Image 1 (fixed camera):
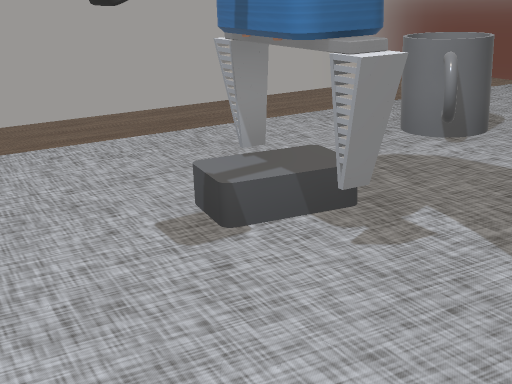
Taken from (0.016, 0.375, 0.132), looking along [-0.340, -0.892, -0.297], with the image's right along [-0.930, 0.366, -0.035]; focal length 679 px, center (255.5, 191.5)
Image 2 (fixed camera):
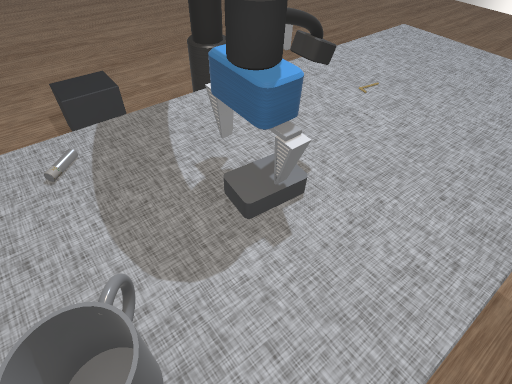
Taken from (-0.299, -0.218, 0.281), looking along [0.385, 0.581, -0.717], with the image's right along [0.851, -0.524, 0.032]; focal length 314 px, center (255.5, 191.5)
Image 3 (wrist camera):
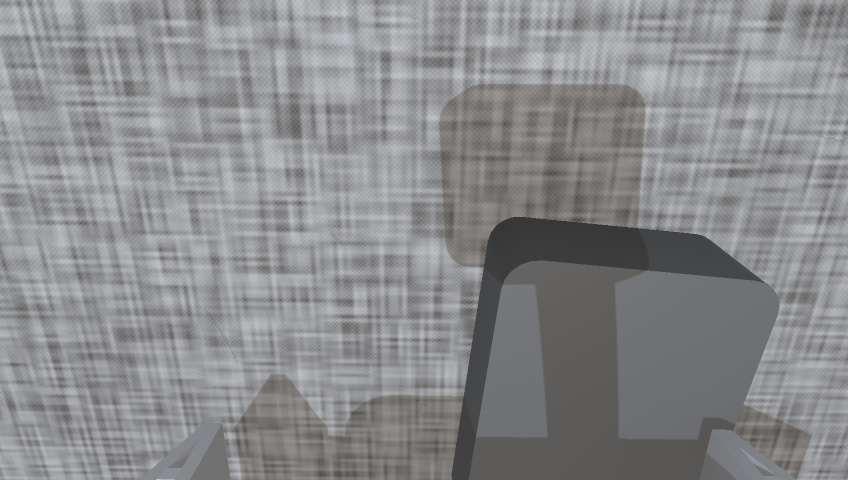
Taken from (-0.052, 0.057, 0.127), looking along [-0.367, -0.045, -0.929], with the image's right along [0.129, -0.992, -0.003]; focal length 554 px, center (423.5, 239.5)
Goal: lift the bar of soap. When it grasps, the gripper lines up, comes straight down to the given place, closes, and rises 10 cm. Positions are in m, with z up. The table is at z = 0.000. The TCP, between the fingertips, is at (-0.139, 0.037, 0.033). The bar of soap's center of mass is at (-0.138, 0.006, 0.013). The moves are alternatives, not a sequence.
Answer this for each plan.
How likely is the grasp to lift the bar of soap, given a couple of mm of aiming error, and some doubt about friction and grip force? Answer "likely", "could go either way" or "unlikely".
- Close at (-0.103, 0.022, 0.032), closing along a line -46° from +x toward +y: unlikely
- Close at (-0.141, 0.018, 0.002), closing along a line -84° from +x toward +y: likely
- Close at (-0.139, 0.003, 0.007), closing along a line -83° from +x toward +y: likely
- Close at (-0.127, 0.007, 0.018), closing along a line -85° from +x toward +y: likely
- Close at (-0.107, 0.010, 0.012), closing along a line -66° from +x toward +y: likely
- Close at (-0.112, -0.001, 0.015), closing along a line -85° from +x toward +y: likely
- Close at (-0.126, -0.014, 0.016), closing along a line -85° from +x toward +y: likely
